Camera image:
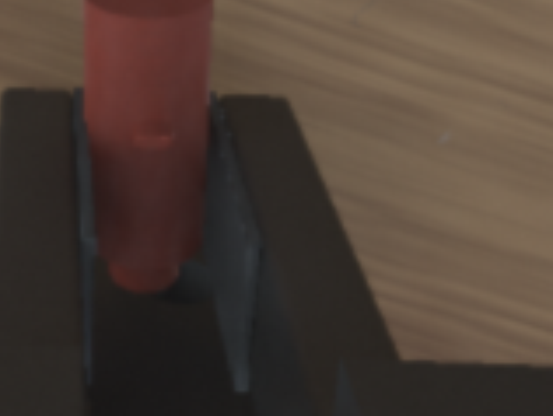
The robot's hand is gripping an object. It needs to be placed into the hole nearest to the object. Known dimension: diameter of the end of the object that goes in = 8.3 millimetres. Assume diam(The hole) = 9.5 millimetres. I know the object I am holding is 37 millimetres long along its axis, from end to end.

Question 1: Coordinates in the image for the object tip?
(143, 270)
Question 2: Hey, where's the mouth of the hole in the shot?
(179, 280)
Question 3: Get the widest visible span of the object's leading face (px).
67
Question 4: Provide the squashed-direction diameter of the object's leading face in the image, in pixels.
42
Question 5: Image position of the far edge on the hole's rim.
(179, 258)
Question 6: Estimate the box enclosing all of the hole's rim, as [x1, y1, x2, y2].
[139, 258, 218, 304]
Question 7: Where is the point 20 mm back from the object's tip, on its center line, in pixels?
(145, 126)
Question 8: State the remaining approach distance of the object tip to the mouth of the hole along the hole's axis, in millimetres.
3.3 mm
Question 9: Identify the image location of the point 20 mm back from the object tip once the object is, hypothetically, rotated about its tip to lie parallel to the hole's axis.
(150, 121)
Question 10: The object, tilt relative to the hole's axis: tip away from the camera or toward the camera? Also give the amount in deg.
4° away
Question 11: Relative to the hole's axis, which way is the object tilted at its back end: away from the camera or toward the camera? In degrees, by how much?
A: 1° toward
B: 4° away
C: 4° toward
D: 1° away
C
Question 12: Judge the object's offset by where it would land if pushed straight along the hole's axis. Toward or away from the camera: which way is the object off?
Toward the camera
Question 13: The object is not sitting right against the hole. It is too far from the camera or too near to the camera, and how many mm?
Too near to the camera, by 3.3 mm.
